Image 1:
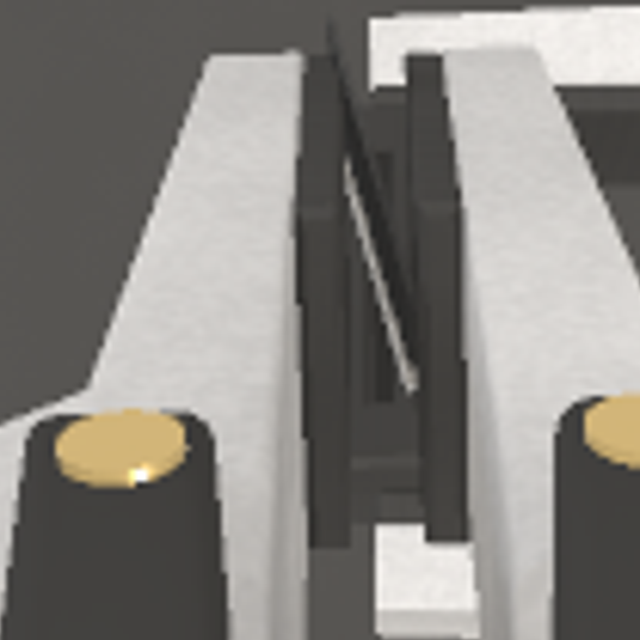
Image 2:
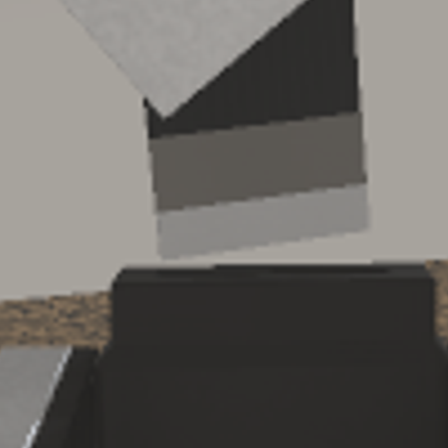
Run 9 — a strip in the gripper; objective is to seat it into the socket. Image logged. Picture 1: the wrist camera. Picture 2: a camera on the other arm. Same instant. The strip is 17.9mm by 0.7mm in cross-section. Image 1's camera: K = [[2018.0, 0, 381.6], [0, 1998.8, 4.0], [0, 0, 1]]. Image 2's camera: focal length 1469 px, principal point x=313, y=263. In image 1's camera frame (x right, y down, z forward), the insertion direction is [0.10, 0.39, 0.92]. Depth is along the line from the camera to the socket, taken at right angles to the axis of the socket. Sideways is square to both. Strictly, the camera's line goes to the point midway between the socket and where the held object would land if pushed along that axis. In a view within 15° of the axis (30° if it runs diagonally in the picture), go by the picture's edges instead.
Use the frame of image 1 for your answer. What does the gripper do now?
Tilt the strip's back end 4 degrees left and 6 degrees away from the camera, pivoting on its tip. Twist it 15 degrees clockwise, as seen from its back end. Then push it straight in.

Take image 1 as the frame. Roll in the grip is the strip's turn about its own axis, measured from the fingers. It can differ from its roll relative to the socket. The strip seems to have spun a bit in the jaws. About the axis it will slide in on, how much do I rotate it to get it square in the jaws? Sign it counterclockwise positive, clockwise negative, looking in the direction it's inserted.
-14°

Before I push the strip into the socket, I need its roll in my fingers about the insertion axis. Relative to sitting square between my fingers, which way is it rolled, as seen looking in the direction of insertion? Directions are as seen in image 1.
Counterclockwise

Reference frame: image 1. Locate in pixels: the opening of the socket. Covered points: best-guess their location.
x=379, y=272

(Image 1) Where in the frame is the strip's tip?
x=376, y=270

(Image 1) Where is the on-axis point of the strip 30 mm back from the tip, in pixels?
x=372, y=169

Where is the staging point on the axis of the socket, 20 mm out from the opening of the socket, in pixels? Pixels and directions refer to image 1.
x=346, y=190

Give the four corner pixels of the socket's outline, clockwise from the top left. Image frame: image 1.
x=366, y=150, x=390, y=149, x=393, y=401, x=368, y=402

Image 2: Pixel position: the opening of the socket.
x=273, y=272

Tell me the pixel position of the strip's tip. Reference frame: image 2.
x=267, y=244

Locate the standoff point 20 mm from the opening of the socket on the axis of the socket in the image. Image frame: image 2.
x=269, y=28

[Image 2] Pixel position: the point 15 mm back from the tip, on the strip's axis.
x=251, y=63

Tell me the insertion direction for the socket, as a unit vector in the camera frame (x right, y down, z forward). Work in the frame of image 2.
[0.01, 0.99, 0.15]

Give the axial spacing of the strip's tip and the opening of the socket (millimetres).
2 mm

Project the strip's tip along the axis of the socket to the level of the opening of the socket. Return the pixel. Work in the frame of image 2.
x=267, y=272

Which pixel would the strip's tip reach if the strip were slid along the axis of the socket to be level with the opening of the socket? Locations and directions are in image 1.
x=379, y=279

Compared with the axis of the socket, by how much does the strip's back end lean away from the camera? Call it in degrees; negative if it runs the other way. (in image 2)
-6

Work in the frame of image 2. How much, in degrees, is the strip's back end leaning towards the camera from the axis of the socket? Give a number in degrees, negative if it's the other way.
6

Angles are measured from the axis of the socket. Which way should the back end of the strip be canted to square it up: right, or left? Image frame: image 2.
It should be canted right.

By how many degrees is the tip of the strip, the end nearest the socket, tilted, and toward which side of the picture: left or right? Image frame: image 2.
4° to the right
